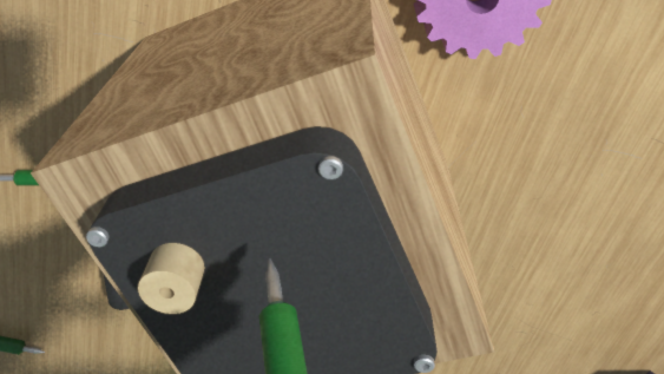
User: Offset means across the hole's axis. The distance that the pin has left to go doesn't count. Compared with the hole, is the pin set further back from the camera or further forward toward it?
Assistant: Further forward

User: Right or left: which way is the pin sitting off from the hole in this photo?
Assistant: right

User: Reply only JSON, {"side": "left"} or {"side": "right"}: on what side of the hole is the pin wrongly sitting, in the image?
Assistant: {"side": "right"}

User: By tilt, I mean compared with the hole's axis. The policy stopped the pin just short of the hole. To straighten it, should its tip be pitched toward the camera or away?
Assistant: Its tip should be pitched away from the camera.

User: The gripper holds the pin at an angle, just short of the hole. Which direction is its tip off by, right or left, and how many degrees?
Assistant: Left, 16 degrees
